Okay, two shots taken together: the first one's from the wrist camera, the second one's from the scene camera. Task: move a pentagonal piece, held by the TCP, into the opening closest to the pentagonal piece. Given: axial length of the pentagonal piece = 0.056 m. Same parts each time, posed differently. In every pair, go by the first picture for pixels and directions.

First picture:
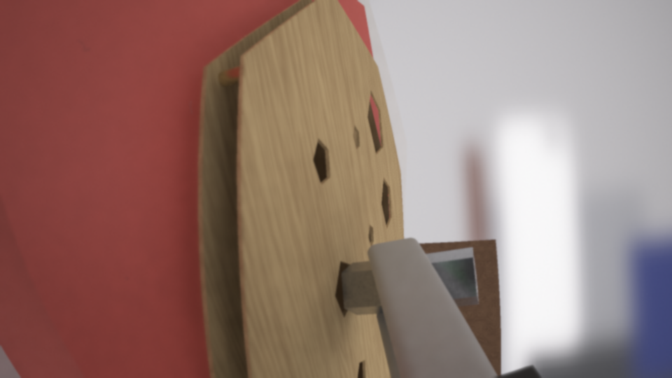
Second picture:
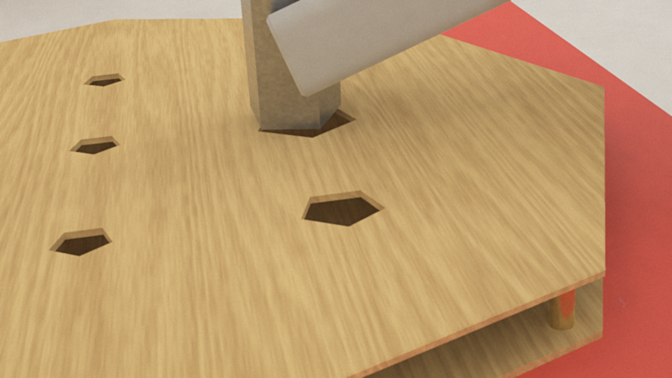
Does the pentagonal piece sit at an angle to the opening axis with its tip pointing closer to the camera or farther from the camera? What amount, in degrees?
4° farther
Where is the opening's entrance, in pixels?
(345, 287)
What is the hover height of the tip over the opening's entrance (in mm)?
2

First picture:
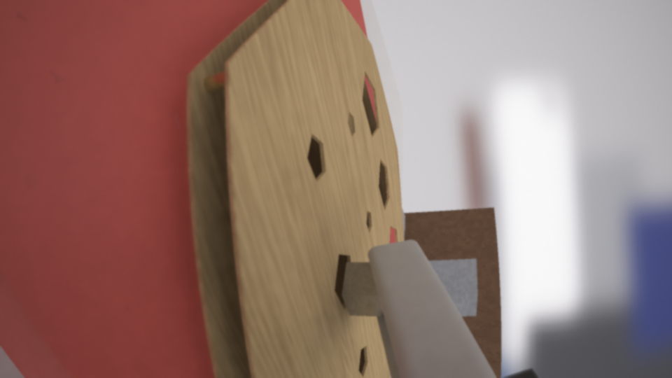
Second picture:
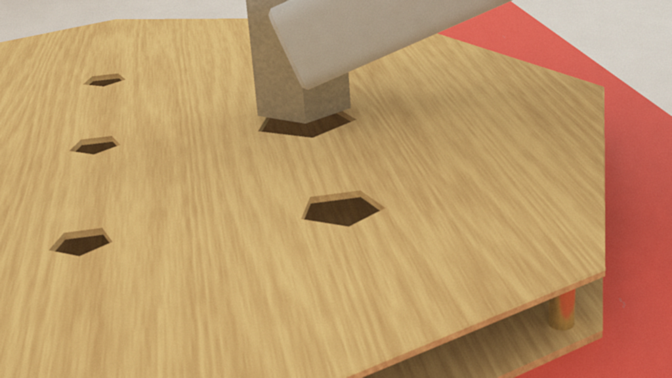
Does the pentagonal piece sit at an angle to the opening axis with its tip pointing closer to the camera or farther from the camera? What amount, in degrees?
0°
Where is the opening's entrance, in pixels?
(344, 279)
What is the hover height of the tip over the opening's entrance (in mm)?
2

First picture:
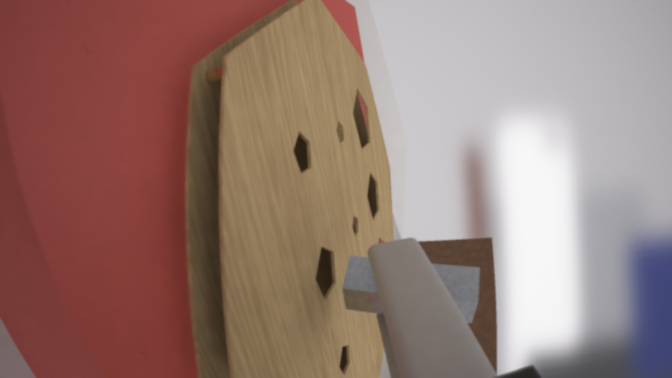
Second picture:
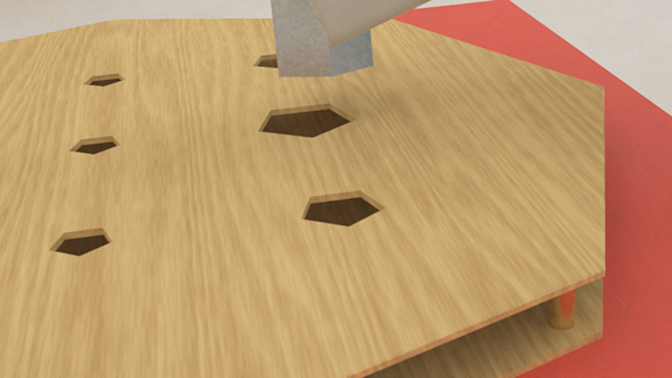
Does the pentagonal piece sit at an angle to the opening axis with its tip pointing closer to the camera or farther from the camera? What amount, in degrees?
5° closer
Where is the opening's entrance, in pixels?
(326, 272)
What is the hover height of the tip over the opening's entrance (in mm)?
13
